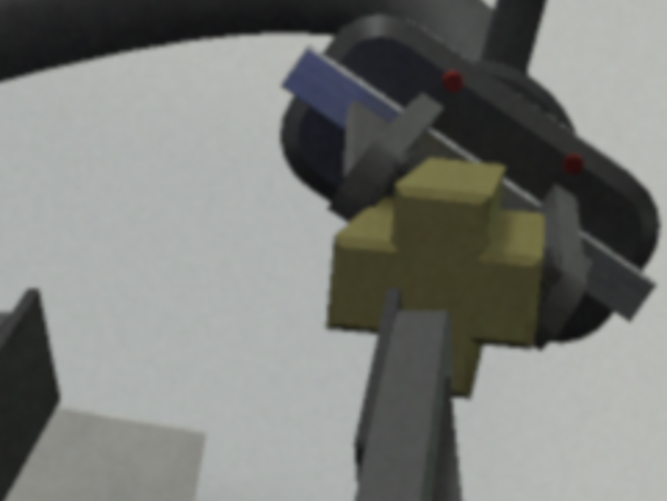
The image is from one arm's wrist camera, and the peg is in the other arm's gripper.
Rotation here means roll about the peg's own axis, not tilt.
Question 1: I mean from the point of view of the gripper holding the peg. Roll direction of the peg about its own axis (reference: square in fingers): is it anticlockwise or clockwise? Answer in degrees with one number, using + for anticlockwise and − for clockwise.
-29
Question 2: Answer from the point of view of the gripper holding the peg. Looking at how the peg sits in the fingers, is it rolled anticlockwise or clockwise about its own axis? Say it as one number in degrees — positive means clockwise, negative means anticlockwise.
29
